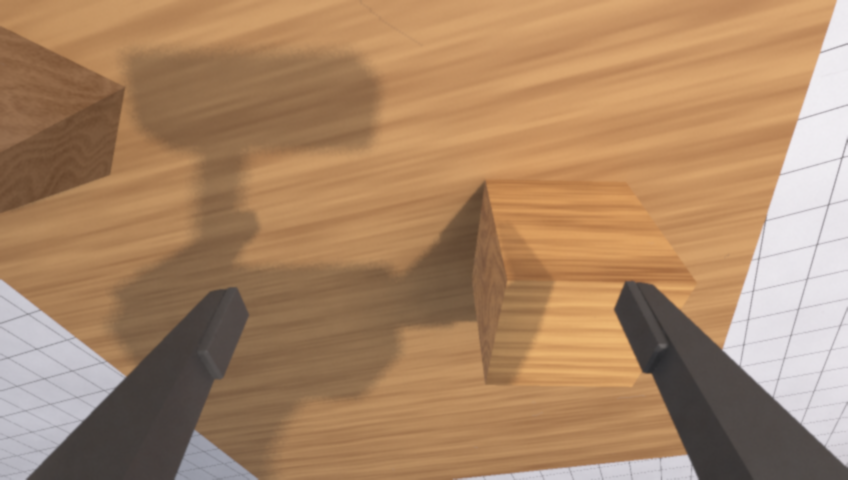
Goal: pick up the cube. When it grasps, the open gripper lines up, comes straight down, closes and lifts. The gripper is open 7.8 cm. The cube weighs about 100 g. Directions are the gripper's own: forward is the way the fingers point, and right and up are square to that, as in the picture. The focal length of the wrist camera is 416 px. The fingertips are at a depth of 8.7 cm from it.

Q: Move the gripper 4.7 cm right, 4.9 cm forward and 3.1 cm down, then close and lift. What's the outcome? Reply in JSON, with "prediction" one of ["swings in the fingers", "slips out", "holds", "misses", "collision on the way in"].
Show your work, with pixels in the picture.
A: Open fingertips: [453, 252] and [680, 248]
Their height above the table: 3.1 cm
Way in: clear.
The fingers overlap it by 2.4 cm from their tips.
Width at the pads: 5.4 cm
Once gripped, the pads press on it head-on.
Weight: about 100 g
Center of mass: [557, 280], 1.9 cm horizontally from the middle of where it's gripped
The pads can hold that.
Answer: {"prediction": "holds"}

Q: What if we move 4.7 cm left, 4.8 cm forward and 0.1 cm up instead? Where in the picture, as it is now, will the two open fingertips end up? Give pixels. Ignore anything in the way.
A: [139, 180] and [401, 175]

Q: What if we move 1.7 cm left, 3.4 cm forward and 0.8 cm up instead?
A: [215, 183] and [513, 177]

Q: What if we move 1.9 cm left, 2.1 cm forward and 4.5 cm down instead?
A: [248, 345] and [494, 342]

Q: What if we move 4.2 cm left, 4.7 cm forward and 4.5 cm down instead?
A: [210, 289] and [422, 286]

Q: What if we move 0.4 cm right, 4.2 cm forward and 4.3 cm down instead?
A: [330, 293] and [551, 289]

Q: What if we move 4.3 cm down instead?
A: [291, 406] and [574, 402]

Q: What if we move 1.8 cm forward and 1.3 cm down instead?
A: [282, 281] and [578, 276]
